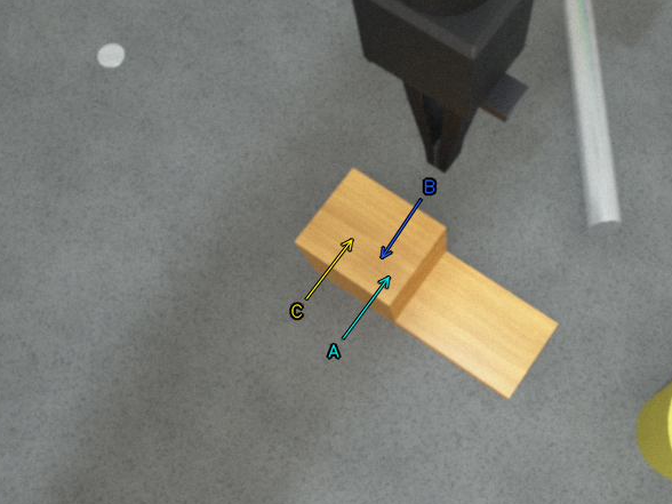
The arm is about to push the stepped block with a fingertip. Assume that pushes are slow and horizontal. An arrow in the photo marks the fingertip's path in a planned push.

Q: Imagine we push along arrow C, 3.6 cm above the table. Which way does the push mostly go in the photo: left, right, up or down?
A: up

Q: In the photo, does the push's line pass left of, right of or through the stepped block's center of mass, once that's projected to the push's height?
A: Left of it

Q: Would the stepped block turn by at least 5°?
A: Yes
